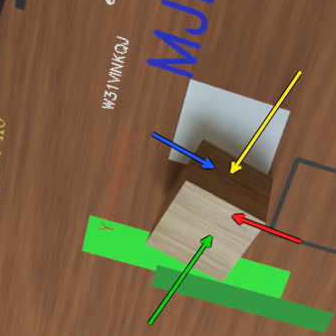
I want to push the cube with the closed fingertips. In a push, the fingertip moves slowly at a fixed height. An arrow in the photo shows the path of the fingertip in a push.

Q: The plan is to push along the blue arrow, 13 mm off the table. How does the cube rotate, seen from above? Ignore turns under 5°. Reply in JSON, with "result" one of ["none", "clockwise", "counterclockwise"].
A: {"result": "clockwise"}
